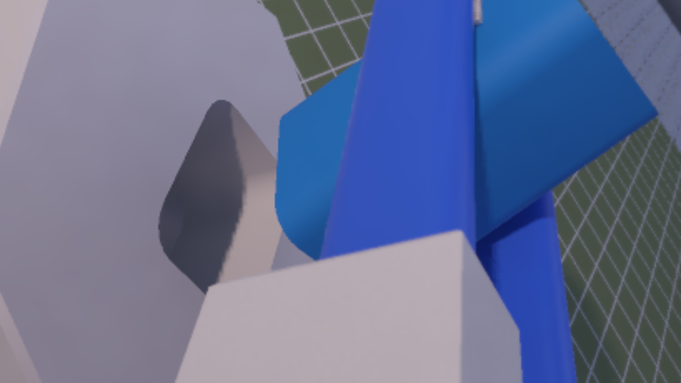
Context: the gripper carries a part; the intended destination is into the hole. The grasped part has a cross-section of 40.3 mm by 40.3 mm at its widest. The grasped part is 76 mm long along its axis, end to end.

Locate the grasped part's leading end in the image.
[333, 204]
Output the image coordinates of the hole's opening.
[234, 206]
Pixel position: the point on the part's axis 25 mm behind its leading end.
[416, 145]
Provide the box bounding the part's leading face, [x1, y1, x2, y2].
[272, 103, 393, 317]
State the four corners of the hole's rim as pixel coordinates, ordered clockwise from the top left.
[219, 86], [295, 184], [250, 338], [146, 237]
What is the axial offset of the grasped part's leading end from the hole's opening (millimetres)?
24 mm
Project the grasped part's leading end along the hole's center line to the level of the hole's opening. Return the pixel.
[248, 222]
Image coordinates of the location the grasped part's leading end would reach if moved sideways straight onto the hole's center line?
[321, 187]
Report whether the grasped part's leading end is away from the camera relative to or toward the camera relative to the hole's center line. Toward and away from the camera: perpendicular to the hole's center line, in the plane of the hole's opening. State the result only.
away
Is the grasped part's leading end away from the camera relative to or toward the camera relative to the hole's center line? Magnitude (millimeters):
away, 5 mm
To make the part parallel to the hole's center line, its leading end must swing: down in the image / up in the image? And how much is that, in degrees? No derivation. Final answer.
up, 21 degrees
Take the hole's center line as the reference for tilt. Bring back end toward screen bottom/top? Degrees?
Toward screen bottom, 21°
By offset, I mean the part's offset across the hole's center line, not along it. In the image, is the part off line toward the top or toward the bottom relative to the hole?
Toward the bottom
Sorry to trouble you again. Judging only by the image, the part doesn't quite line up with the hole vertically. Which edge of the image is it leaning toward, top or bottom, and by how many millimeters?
Bottom, 4 mm
